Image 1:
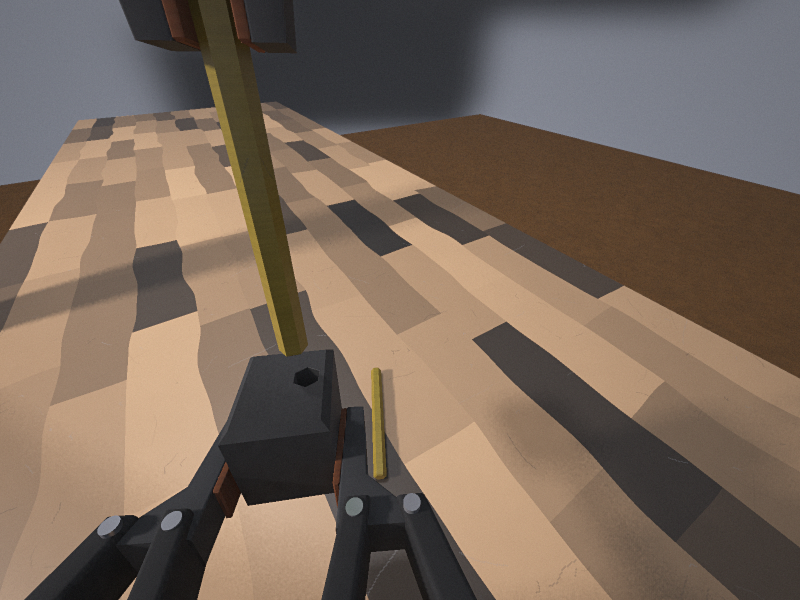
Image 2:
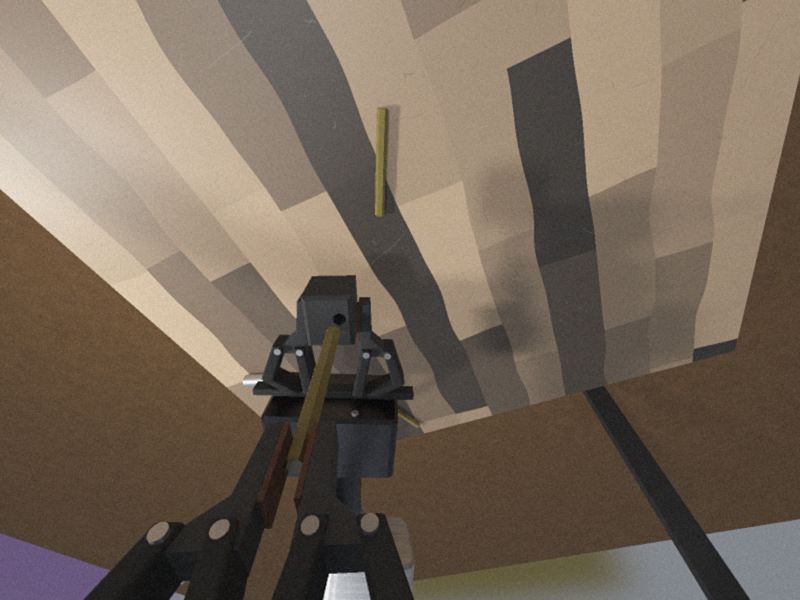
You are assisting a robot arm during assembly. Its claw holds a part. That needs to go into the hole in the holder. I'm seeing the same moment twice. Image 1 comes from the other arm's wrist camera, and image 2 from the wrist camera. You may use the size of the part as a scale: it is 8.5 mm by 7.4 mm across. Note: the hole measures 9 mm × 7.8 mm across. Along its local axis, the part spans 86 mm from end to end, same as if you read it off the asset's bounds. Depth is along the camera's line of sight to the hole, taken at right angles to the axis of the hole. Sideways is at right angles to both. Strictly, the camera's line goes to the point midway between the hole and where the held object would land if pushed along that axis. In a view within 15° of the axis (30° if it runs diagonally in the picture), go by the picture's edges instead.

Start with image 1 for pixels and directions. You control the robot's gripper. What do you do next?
Roll the part 21° anticlockwise, as seen from its tail end. Move the part 1.9 mm to the right. Then push it straight in.
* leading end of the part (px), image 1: [294, 349]
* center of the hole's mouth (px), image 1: [306, 376]
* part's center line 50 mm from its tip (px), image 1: [254, 176]
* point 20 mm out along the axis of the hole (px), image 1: [296, 327]
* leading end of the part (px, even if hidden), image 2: [333, 331]
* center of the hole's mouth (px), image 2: [339, 319]
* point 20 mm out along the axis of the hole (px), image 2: [334, 337]
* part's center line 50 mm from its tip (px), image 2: [316, 392]
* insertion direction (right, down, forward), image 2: [-0.04, -0.44, 0.90]
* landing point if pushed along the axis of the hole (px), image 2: [336, 320]
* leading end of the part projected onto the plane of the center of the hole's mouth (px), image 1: [300, 378]

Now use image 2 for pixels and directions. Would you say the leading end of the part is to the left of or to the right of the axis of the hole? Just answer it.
left
